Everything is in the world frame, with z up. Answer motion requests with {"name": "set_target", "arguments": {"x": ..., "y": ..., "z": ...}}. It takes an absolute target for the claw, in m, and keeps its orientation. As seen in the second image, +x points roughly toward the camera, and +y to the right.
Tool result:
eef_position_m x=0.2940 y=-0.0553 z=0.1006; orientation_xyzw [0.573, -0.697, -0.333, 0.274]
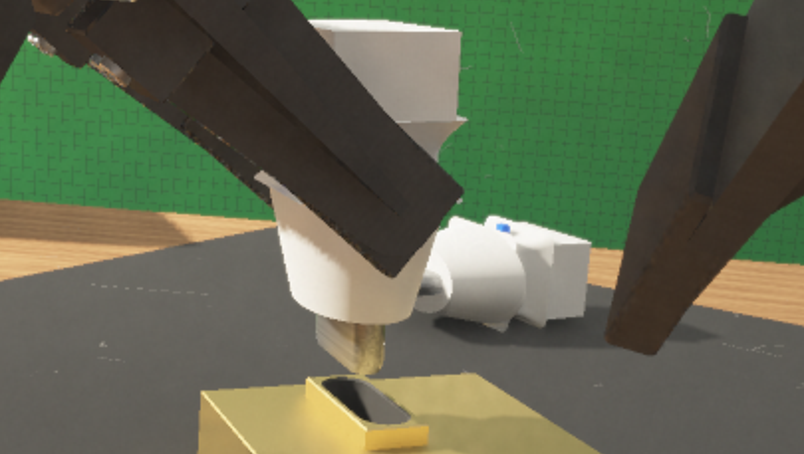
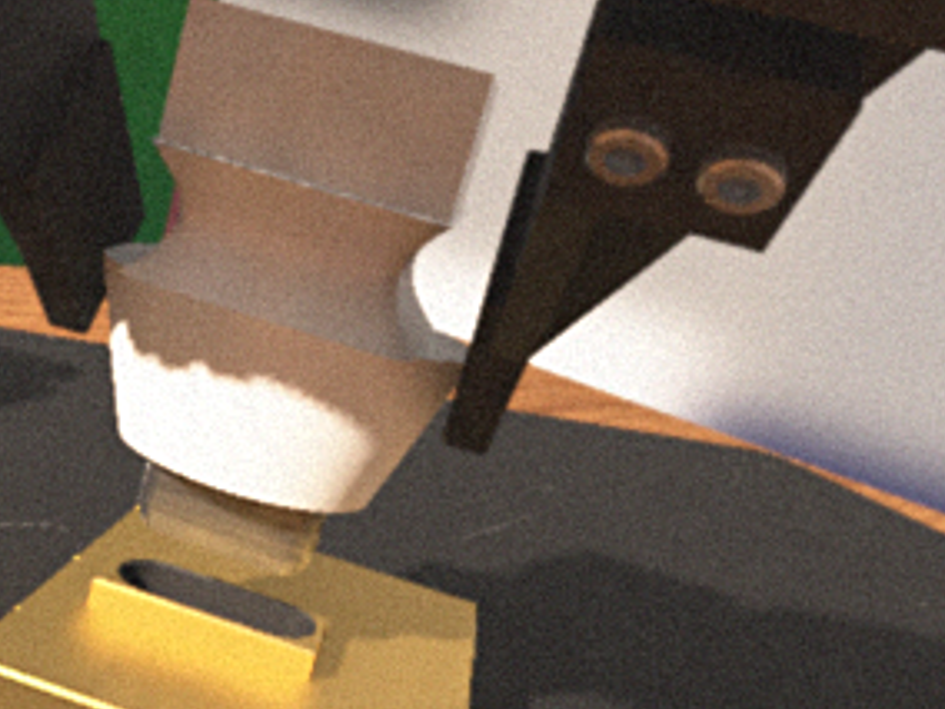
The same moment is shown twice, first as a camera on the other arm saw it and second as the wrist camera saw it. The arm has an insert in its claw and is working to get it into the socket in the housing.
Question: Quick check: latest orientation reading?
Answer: [0.573, -0.697, -0.333, 0.274]
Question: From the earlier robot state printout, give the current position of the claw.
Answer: x=0.2940 y=-0.0553 z=0.1006
